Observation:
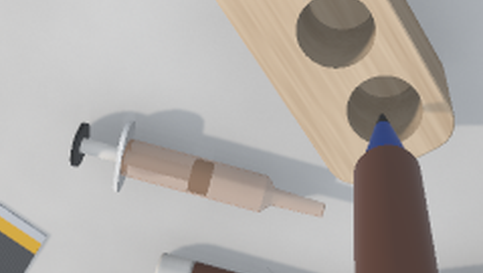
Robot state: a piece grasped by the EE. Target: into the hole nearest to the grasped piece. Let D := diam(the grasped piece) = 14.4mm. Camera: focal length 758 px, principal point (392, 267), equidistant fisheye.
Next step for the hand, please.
It's lined up and straight, so slide it straight in.
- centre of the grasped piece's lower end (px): (382, 116)
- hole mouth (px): (384, 111)
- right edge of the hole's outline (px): (423, 111)
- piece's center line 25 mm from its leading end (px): (386, 160)
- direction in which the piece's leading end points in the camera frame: [-0.05, -0.57, 0.82]
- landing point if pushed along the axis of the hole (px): (382, 109)
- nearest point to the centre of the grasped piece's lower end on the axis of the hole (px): (384, 117)
